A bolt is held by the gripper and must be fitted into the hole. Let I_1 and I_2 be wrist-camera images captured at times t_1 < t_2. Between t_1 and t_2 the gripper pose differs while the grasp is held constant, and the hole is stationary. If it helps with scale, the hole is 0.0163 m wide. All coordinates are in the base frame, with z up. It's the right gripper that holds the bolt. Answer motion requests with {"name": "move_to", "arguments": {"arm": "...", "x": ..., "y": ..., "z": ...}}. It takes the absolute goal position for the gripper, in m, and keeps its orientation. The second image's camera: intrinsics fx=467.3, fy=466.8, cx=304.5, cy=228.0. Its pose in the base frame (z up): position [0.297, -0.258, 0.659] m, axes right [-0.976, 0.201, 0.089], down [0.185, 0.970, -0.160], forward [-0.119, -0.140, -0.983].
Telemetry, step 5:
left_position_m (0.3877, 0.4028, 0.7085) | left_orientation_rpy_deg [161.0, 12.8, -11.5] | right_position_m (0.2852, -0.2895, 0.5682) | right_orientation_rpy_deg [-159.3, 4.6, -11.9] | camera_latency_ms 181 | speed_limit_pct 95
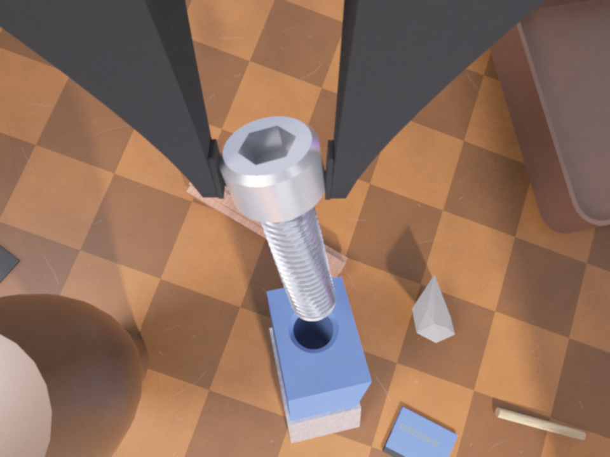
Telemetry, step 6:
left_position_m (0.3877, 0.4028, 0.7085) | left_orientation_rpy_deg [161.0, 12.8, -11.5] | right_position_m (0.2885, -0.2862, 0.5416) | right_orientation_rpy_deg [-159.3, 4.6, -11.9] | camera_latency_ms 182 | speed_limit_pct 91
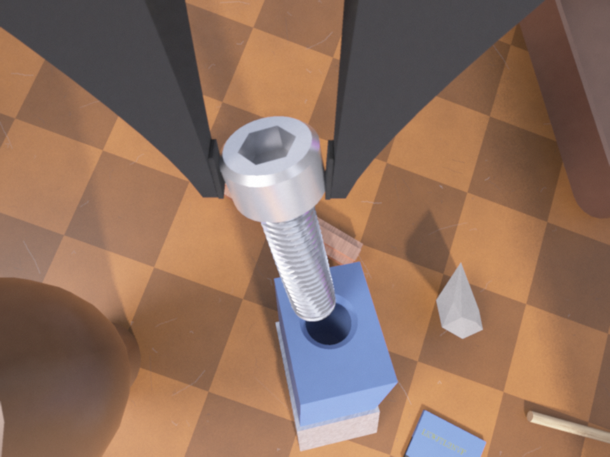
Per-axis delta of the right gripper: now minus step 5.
(0.0033, 0.0033, -0.0266)

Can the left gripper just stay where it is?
{"name": "move_to", "arguments": {"arm": "left", "x": 0.3877, "y": 0.4028, "z": 0.7085}}

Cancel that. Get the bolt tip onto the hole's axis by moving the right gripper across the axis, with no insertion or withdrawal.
{"name": "move_to", "arguments": {"arm": "right", "x": 0.2848, "y": -0.2798, "z": 0.5441}}
